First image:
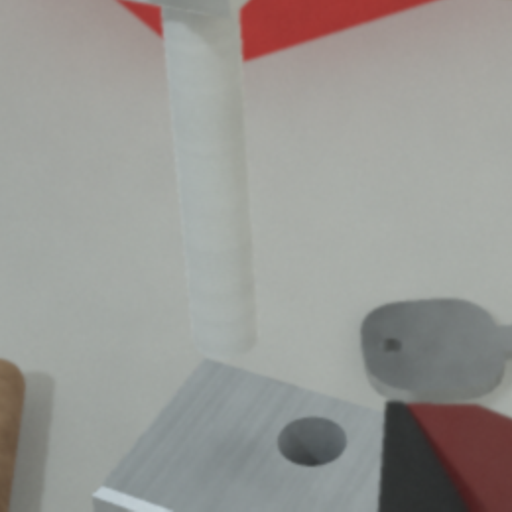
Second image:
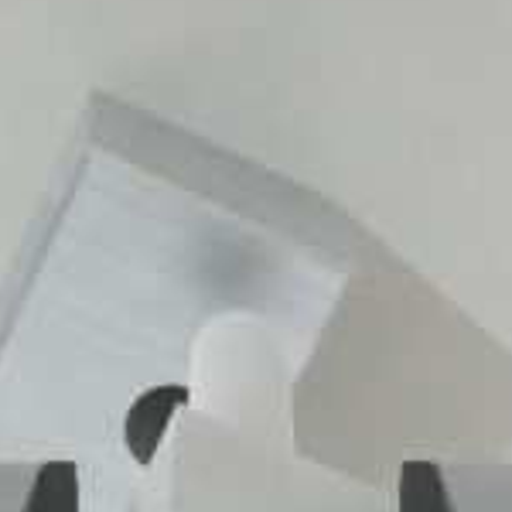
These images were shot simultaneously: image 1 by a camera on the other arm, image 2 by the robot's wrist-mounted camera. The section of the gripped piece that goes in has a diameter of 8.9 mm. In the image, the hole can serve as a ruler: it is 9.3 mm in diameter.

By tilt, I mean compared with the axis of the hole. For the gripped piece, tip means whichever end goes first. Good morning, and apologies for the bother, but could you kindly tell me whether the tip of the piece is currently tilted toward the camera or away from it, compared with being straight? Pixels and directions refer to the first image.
Away
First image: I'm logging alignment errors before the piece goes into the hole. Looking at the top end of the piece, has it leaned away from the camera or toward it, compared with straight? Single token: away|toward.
toward
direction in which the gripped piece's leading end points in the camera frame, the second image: [0.00, -0.31, 0.95]
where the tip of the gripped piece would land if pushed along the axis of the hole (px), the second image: (234, 320)
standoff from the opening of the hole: 13 mm
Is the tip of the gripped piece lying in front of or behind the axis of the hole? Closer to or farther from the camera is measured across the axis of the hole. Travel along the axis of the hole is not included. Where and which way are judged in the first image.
behind
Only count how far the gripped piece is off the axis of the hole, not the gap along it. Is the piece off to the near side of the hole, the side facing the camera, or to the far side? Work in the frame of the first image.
far
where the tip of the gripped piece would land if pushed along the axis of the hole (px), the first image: (231, 410)
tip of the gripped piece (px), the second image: (239, 356)
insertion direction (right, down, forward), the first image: [0.02, 0.88, 0.47]
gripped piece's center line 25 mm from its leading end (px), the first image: (213, 181)
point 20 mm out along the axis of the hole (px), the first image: (308, 321)
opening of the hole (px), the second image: (171, 429)
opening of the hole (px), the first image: (312, 441)
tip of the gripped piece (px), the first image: (226, 336)
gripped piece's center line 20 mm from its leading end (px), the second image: (239, 418)
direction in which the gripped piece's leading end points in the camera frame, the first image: [0.03, 0.86, 0.50]
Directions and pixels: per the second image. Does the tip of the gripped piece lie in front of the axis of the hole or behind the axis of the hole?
in front
